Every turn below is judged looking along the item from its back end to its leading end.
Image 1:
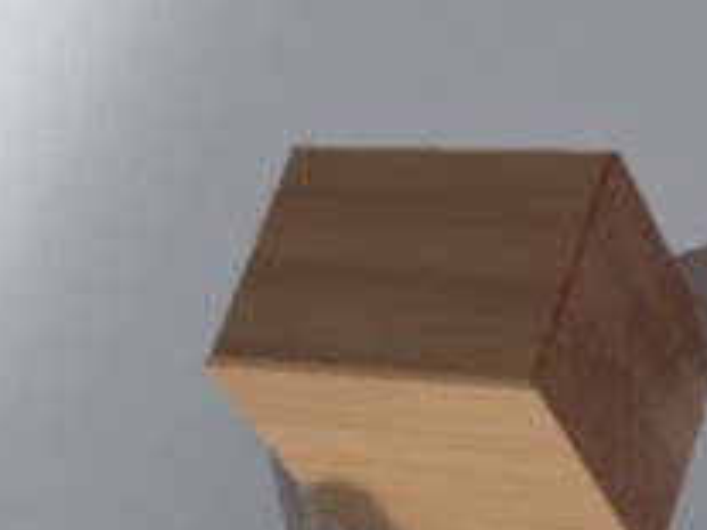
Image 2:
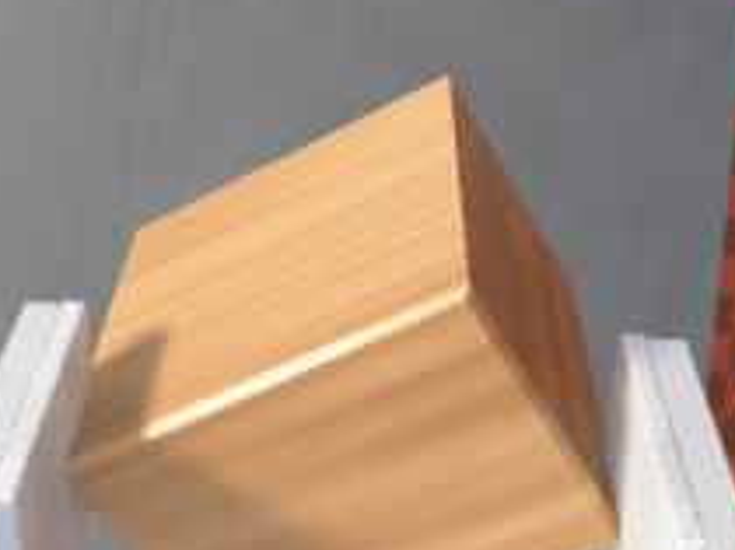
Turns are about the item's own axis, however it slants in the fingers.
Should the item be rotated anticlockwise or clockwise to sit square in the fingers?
Clockwise
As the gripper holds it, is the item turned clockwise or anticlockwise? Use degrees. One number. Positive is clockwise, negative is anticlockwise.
-32
